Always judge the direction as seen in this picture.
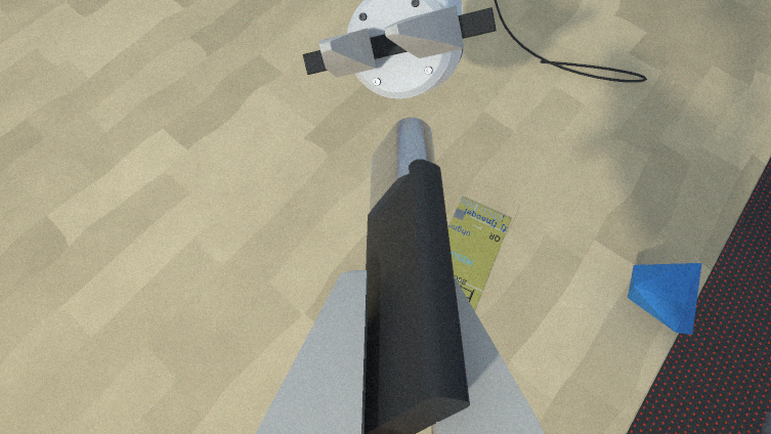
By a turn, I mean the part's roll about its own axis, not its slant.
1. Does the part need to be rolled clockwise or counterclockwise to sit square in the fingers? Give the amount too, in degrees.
counterclockwise, 31°
